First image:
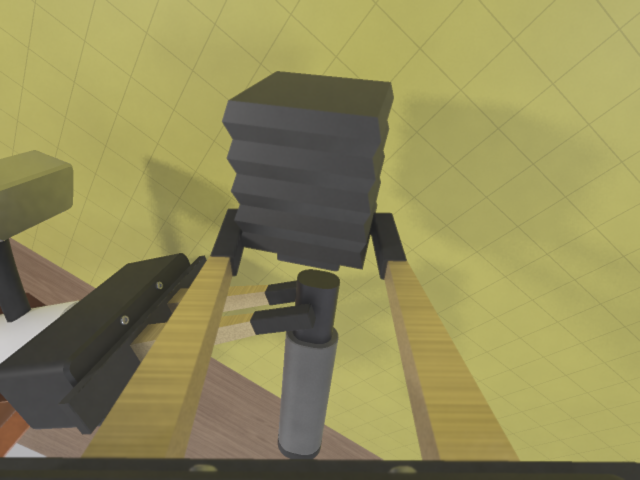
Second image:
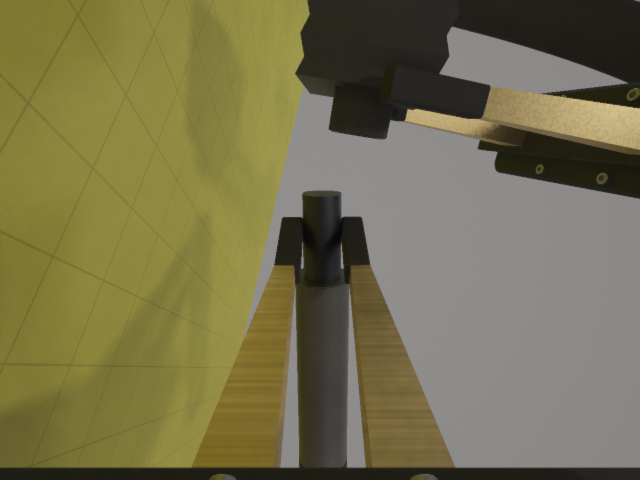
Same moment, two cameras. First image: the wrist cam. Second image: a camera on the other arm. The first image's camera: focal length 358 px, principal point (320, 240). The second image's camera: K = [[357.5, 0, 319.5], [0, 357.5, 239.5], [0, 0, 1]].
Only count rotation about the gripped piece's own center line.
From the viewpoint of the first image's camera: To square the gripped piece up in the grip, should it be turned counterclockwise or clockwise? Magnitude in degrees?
counterclockwise, 14°
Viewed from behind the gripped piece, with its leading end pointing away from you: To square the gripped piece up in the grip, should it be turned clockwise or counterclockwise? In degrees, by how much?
counterclockwise, 14°
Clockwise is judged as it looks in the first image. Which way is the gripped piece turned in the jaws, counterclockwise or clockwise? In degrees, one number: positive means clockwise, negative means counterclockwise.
14
